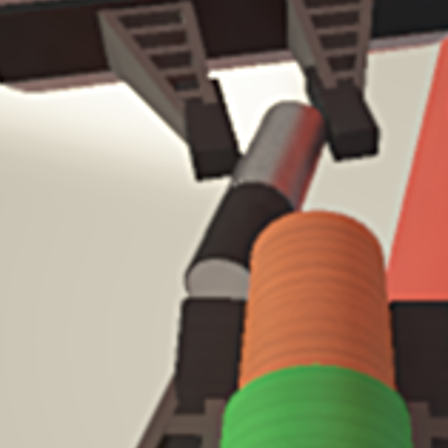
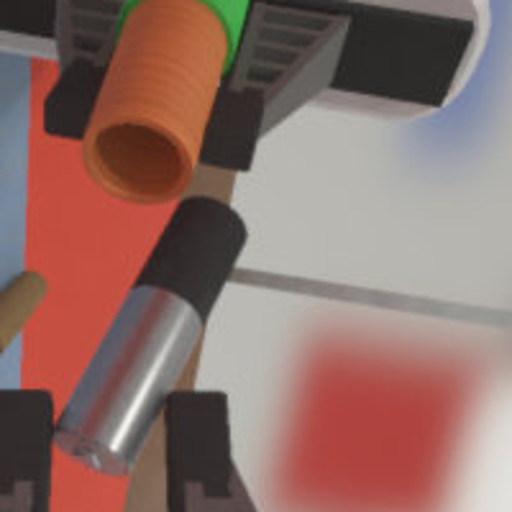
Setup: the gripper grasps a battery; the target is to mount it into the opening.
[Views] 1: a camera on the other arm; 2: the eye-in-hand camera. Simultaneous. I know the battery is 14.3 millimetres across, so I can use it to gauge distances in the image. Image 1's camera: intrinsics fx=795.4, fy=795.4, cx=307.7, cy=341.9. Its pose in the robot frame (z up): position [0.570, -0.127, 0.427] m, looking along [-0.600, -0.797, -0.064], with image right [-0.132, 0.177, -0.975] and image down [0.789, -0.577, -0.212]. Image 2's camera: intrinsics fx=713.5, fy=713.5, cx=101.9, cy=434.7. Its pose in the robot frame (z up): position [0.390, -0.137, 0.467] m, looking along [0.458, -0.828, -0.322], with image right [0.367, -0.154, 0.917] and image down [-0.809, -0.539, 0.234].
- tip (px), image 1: (225, 291)
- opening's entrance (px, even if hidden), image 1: (318, 263)
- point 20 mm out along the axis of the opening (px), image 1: (319, 185)
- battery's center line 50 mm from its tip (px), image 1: (294, 130)
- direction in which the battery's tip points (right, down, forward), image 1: [-0.21, 0.70, -0.68]
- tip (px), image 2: (211, 224)
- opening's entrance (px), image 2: (136, 163)
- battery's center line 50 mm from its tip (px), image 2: (88, 455)
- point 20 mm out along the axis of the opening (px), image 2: (107, 253)
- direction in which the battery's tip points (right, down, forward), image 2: [0.44, -0.83, 0.34]
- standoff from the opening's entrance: 2.7 mm
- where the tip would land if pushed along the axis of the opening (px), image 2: (214, 213)
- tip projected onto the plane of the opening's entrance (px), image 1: (223, 302)

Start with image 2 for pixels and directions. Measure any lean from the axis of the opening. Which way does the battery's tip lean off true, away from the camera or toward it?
Toward

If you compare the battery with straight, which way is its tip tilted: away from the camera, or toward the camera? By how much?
Toward the camera, 2.2 degrees

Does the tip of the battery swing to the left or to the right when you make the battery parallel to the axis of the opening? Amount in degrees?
left, 11.1°

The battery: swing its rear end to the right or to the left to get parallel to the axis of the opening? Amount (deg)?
right, 11.1°

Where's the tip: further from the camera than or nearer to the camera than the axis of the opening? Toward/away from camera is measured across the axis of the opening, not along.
further

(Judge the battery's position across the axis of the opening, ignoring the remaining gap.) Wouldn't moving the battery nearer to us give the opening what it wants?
Yes
